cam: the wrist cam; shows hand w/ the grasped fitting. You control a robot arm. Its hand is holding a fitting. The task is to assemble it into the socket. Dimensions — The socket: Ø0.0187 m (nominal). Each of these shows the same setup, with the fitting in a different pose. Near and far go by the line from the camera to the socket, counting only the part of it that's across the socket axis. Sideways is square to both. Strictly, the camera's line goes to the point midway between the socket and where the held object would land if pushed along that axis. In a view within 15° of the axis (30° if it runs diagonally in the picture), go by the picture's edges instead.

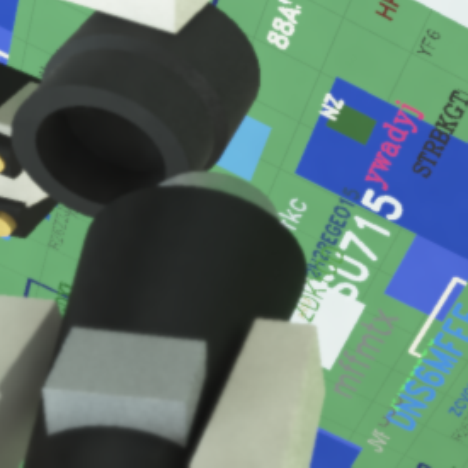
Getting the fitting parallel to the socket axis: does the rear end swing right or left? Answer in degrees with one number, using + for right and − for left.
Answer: -6
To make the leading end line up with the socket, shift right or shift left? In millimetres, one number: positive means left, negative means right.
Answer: 17.3
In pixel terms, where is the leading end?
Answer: (214, 218)
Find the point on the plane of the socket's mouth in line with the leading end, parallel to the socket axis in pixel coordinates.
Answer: (237, 178)
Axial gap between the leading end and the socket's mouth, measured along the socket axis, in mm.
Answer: 8.5 mm

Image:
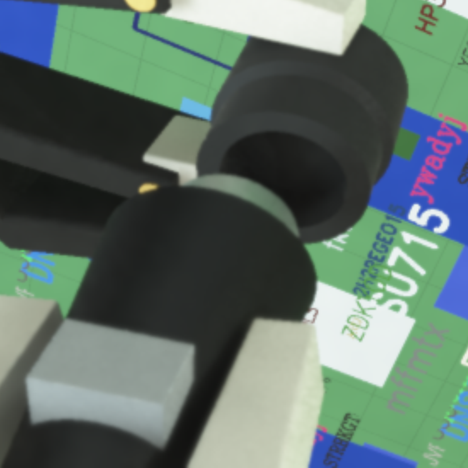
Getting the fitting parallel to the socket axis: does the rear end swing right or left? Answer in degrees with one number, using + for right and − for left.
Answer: 3
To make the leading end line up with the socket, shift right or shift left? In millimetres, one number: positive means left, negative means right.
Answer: -4.0
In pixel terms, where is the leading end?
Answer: (234, 223)
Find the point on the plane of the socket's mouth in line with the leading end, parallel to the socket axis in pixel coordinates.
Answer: (257, 173)
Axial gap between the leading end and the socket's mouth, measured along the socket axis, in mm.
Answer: 10.7 mm

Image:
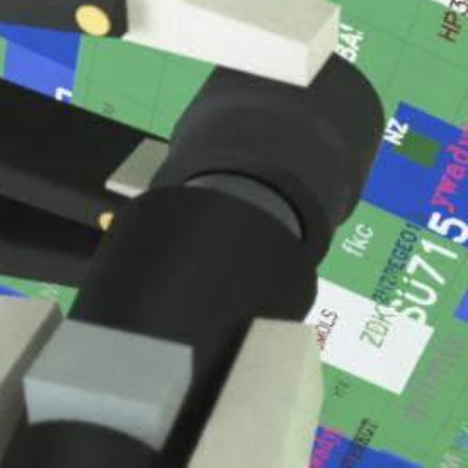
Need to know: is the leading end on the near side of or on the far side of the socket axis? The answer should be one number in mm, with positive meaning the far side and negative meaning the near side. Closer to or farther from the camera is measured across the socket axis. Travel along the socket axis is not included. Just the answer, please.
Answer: 0.1
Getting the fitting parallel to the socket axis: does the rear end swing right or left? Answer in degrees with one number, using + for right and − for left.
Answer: 1
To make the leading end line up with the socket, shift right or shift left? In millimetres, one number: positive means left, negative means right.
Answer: -0.1
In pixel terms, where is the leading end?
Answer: (237, 223)
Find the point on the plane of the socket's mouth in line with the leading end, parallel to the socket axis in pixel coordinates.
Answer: (238, 221)
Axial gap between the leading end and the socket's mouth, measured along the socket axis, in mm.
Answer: 0.3 mm

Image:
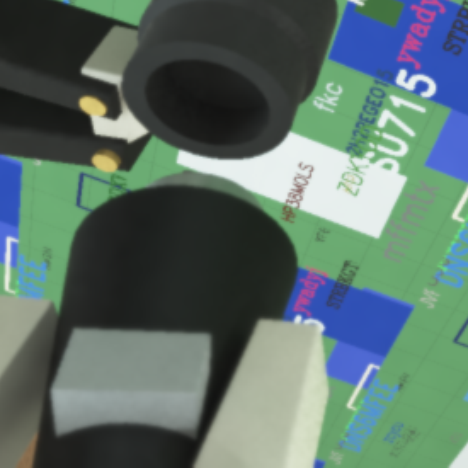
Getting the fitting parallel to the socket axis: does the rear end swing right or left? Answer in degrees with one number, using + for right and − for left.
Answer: -4
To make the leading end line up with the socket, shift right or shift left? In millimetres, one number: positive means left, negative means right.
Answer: 5.1
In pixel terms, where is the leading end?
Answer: (199, 219)
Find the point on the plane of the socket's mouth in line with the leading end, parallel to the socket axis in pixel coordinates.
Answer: (243, 109)
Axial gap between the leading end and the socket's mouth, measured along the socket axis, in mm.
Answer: 21.3 mm

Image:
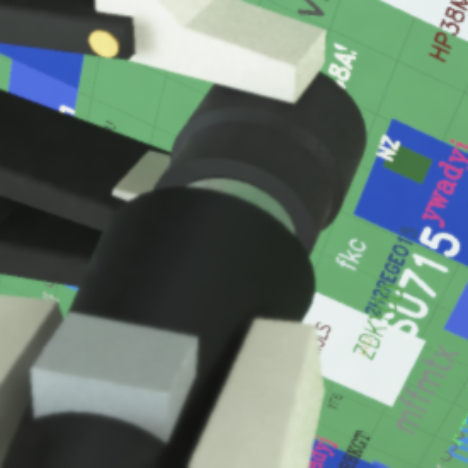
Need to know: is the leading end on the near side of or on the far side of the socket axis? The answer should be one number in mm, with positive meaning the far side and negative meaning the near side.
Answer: -11.5
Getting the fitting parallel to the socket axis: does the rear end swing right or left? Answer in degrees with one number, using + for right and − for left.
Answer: 0
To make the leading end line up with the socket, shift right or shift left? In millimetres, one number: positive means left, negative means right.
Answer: 0.2
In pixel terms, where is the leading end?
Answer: (231, 228)
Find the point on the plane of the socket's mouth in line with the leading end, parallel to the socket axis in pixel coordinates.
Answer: (260, 175)
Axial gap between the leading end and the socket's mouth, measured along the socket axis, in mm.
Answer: 11.6 mm

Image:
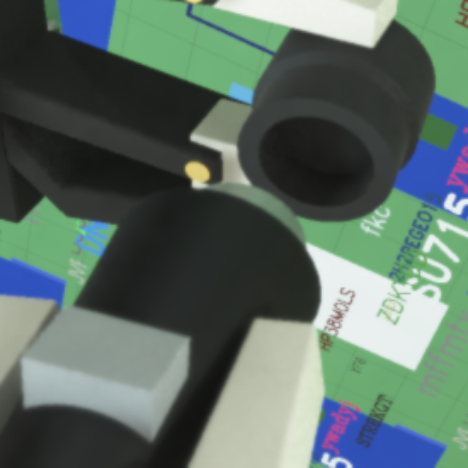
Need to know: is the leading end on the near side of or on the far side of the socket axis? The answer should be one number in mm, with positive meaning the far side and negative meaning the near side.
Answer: -3.1
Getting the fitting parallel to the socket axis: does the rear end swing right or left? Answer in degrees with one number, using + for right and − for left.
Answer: 5
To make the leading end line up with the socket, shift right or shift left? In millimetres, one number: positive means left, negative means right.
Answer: -4.8
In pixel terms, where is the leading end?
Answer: (245, 233)
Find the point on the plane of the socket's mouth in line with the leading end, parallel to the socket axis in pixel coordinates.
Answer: (294, 137)
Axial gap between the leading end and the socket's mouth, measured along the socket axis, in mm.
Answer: 21.7 mm

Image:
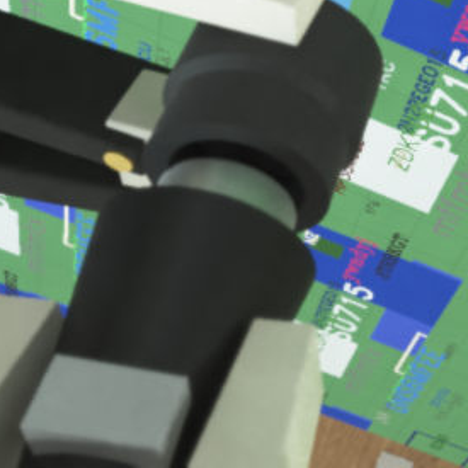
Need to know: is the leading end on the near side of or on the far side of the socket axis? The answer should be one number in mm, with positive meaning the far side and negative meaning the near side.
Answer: -0.1
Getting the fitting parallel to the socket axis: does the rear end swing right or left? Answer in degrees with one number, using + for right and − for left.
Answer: 0
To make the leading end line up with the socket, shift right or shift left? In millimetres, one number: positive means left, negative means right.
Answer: -0.1
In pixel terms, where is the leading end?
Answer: (230, 199)
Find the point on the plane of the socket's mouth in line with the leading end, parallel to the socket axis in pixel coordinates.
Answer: (237, 182)
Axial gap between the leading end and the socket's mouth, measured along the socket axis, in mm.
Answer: 2.7 mm

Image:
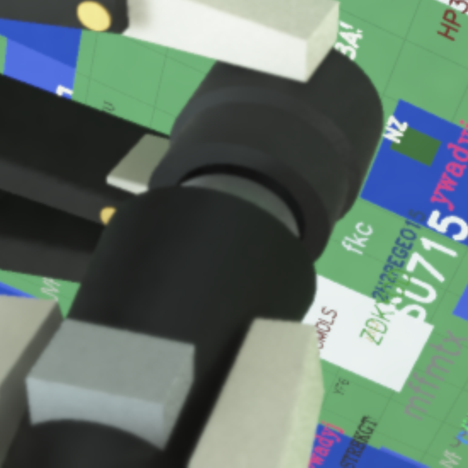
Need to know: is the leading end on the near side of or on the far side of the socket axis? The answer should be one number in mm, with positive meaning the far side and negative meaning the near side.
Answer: 0.0
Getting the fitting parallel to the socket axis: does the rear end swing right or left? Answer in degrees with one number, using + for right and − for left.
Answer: 0
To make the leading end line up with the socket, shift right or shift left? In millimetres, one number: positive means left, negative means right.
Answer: 0.0
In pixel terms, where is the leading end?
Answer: (234, 223)
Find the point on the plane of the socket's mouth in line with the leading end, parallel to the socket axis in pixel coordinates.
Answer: (238, 215)
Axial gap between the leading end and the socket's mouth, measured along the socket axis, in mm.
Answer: 1.6 mm
